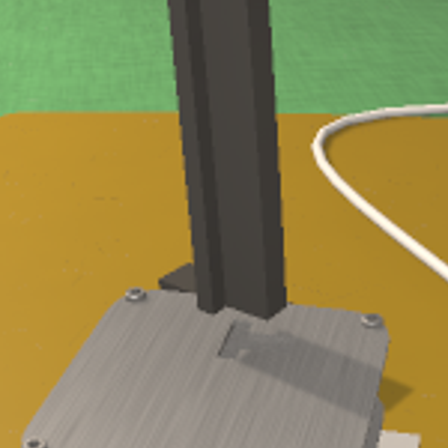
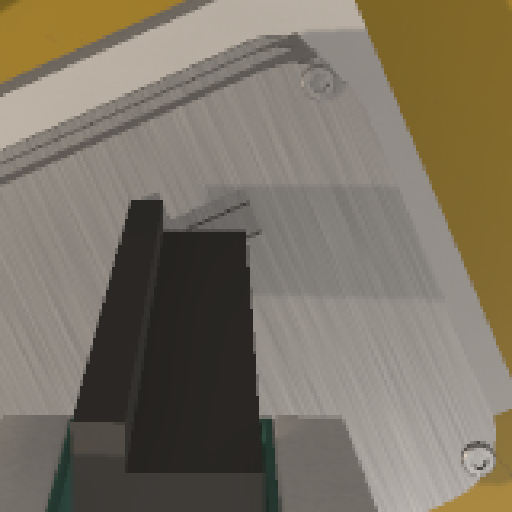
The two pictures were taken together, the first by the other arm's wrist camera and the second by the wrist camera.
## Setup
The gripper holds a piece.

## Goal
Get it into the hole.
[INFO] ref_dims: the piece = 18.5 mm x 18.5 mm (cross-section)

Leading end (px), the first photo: [248, 304]
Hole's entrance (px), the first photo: [259, 341]
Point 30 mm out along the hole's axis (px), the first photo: [257, 240]
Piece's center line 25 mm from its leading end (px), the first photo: [242, 216]
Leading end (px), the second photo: [188, 255]
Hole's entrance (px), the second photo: [202, 232]
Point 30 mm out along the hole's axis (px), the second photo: [207, 279]
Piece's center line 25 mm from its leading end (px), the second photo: [185, 301]
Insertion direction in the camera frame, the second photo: [-0.03, -0.18, 0.98]
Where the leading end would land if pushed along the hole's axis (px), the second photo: [187, 239]
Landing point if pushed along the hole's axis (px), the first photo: [249, 340]
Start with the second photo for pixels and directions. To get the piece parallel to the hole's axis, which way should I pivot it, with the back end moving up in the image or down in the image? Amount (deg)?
1° up
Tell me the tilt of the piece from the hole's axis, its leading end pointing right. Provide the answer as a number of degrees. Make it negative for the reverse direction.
2
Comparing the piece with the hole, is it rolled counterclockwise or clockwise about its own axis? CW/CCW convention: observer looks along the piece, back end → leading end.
Clockwise
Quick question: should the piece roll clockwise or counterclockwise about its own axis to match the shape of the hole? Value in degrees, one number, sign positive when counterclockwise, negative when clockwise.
24
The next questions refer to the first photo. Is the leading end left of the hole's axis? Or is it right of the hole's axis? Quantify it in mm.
3 mm left
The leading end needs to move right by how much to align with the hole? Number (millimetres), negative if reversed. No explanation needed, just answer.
3
